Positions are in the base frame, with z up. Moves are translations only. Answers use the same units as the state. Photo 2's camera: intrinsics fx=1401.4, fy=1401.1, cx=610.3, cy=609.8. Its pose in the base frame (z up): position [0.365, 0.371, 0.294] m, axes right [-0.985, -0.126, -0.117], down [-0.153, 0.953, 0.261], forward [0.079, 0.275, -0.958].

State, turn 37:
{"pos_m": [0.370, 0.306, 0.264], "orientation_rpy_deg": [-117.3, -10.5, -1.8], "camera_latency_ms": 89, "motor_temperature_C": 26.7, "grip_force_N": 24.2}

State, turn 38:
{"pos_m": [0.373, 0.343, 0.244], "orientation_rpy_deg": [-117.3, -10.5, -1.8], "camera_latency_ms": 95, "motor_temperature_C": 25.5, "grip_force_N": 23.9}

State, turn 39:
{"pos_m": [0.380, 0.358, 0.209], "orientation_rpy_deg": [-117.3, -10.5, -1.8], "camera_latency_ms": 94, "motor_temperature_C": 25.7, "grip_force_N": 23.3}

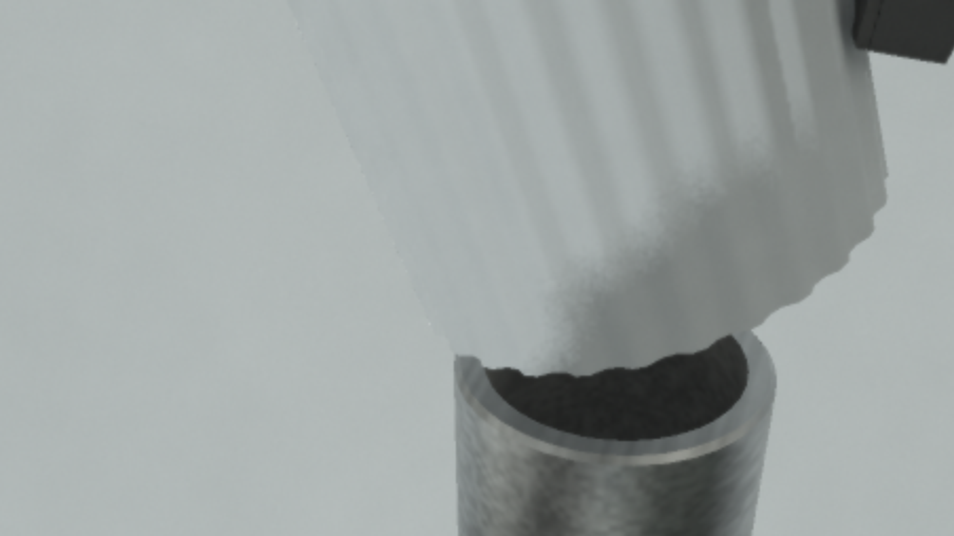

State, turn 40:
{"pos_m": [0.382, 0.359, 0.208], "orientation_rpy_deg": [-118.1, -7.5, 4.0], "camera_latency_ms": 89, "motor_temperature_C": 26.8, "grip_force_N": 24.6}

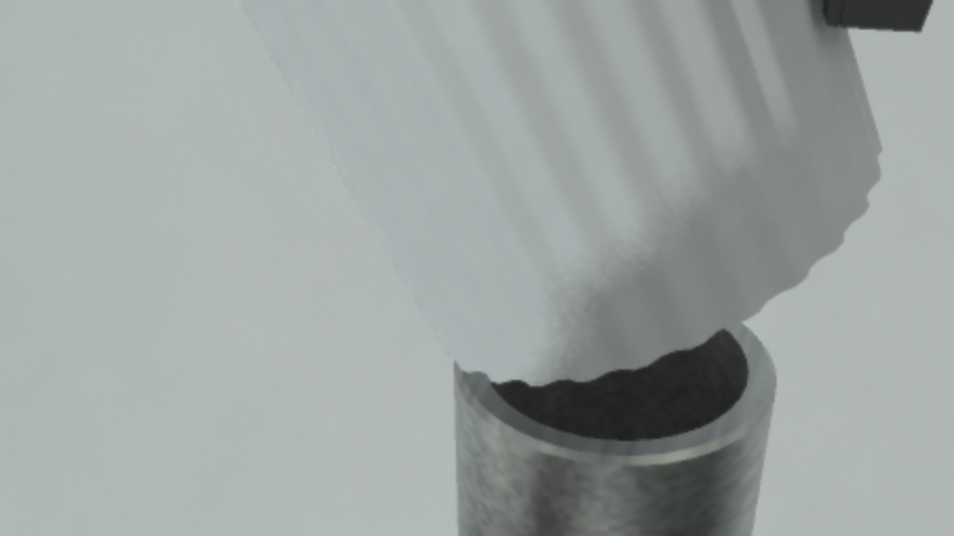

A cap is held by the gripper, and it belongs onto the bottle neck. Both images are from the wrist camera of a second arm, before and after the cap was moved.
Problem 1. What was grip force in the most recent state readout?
24.6 N

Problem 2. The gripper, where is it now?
[0.382, 0.359, 0.208]

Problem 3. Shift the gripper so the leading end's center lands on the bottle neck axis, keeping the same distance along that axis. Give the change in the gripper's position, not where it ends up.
[0.002, -0.001, -0.001]
